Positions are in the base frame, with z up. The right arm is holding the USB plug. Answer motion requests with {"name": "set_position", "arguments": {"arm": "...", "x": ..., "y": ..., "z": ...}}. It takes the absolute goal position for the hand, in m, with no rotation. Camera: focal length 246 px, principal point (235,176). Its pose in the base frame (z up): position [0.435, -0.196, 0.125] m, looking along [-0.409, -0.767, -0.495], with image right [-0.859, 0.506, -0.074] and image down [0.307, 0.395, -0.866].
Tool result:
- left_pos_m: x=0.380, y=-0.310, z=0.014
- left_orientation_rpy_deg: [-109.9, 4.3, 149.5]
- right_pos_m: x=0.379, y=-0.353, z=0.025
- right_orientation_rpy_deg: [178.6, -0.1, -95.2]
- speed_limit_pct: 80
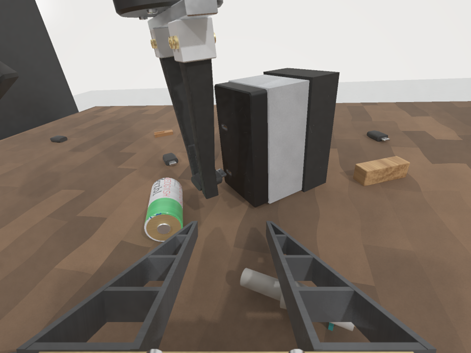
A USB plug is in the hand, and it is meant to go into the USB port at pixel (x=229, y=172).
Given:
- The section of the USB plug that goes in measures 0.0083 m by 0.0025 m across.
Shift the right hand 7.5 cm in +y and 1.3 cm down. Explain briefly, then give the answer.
Now at x=0.379, y=-0.353, z=0.025
Move by x=0.000, y=0.075, z=-0.013
x: 0.379 + 0.000 = 0.379
y: -0.353 + 0.075 = -0.278
z: 0.025 - 0.013 = 0.012
Final answer: {"name": "set_position", "arguments": {"arm": "right", "x": 0.379, "y": -0.278, "z": 0.012}}
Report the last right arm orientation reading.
[178.6, -0.1, -95.2]
